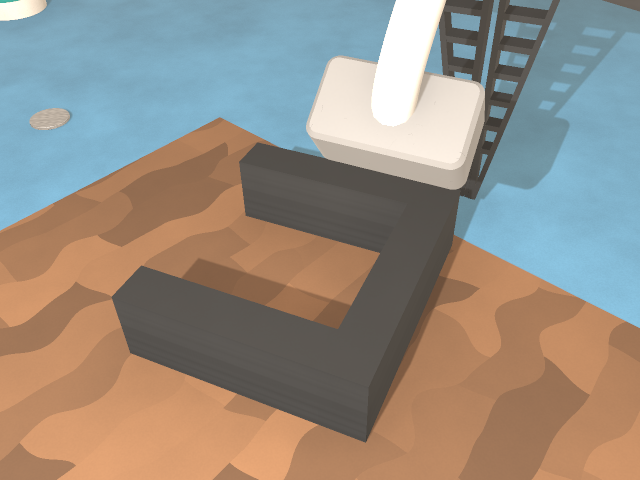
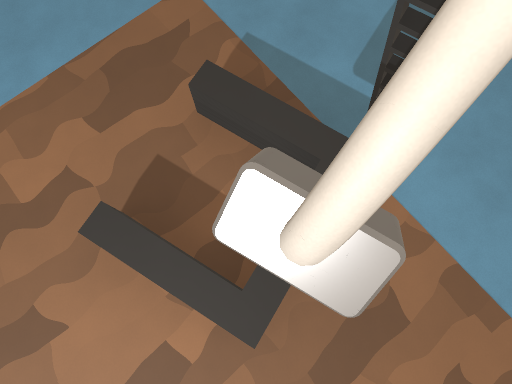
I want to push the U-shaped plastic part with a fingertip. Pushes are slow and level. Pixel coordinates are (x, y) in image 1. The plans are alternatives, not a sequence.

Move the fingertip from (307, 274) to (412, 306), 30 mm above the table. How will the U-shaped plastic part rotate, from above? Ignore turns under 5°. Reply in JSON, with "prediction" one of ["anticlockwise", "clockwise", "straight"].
{"prediction": "anticlockwise"}

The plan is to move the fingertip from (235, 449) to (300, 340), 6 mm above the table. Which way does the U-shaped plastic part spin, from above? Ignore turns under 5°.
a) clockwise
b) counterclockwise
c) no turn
c

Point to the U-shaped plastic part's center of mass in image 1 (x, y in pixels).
(327, 275)

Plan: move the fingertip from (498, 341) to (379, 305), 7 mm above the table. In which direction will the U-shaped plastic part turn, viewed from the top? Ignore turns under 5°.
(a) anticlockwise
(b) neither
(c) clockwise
b

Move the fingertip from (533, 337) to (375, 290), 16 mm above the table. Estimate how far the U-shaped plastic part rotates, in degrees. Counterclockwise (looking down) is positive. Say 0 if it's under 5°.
0

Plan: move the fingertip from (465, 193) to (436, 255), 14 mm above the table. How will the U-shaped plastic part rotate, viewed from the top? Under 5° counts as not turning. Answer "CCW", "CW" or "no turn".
CW

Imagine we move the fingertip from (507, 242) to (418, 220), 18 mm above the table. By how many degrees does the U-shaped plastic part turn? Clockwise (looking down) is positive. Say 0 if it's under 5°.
-12

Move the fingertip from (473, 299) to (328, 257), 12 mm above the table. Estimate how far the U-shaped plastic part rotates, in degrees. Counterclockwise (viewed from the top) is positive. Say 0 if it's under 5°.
19

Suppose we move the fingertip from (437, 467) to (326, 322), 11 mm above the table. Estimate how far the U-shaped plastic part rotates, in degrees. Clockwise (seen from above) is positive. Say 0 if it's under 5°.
17

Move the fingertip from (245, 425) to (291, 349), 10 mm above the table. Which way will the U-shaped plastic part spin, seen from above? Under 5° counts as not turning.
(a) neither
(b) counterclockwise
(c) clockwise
a
